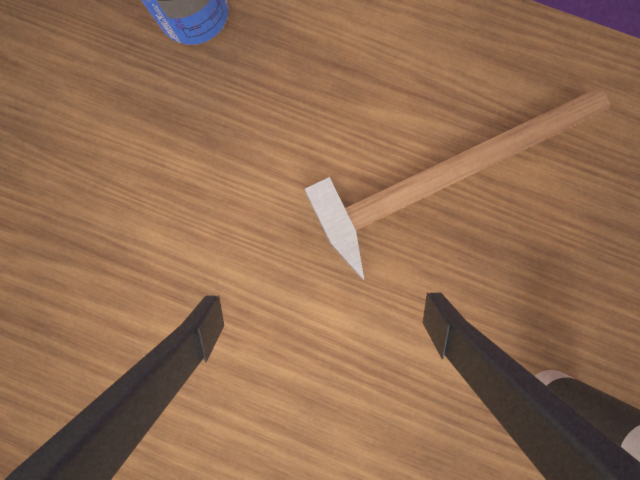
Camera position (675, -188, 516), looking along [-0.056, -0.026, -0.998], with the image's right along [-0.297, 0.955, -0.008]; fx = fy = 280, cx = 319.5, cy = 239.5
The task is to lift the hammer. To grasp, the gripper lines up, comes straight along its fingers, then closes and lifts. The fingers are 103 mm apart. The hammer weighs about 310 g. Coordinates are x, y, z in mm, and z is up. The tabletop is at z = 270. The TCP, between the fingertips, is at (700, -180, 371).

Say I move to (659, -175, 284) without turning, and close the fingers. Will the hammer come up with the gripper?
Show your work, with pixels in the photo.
Open fingertips: (280, 244) and (405, 242)
Their height above the table: 14 mm
Way in: clear.
The fingers overlap it by 13 mm from their tips.
Width at the pads: 26 mm
Once gripped, the pads press on it about 10° from head-on.
Weight: about 310 g
Center of mass: (357, 213)
The pads can hold that.
Answer: Yes.
